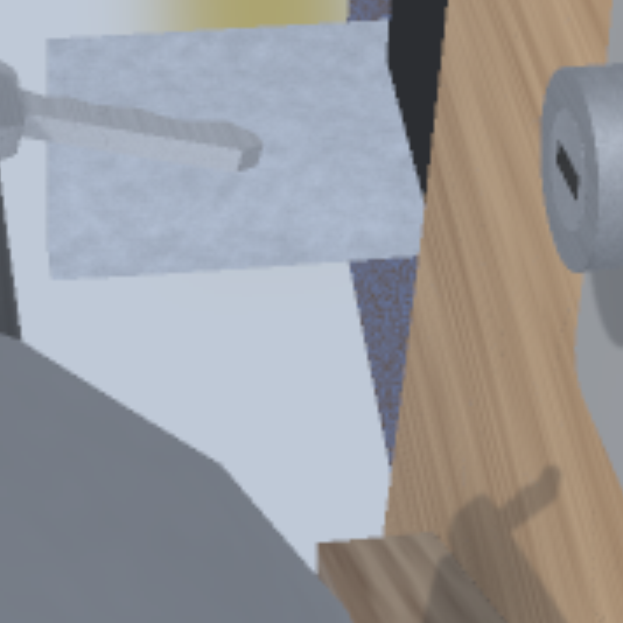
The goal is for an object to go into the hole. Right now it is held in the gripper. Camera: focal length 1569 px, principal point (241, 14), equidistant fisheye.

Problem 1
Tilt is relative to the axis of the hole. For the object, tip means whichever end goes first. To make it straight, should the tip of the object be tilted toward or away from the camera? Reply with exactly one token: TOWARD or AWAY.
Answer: TOWARD
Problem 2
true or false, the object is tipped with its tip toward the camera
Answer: false
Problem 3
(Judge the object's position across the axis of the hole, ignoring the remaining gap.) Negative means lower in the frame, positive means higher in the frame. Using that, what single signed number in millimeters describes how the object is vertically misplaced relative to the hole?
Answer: +4.6 mm
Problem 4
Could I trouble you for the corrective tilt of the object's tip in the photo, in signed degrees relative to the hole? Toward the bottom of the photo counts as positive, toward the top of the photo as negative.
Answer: -12°
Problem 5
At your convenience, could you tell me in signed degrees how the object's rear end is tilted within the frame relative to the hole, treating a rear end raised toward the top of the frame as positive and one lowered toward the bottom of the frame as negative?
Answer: +12°
